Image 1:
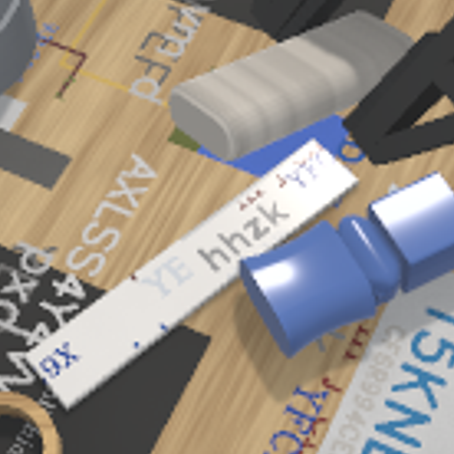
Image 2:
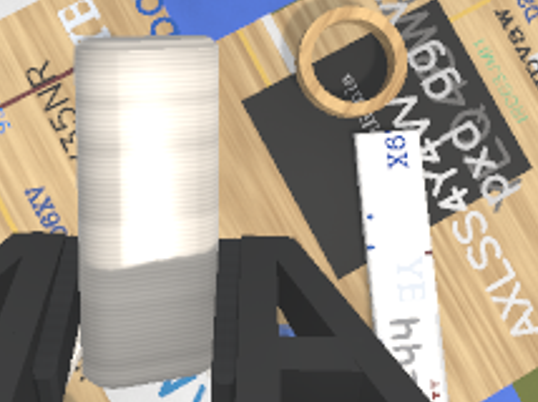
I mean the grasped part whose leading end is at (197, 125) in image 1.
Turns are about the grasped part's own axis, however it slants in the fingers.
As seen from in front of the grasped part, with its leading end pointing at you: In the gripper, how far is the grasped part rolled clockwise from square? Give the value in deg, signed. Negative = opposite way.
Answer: -23.3

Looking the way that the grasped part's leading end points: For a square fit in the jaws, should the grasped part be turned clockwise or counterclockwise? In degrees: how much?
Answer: counterclockwise, 23.3 deg
